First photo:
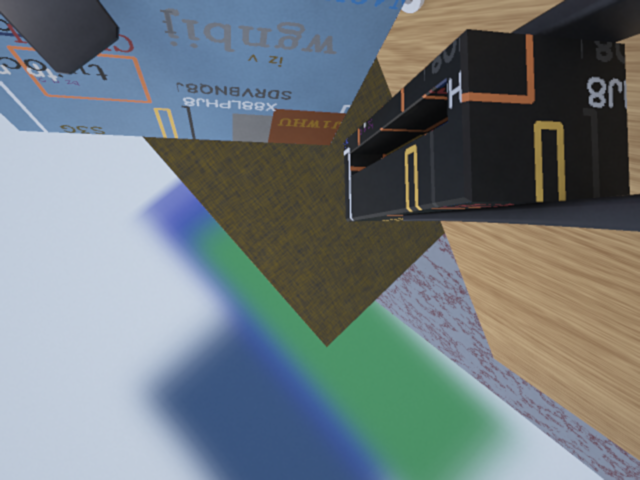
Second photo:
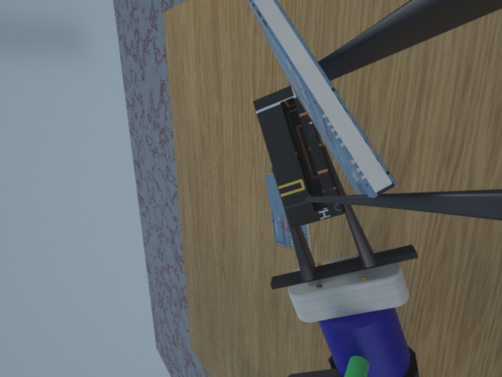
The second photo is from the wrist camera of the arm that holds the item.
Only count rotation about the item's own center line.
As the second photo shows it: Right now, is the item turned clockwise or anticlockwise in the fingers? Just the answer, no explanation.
Anticlockwise
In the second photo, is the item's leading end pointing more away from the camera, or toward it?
Away
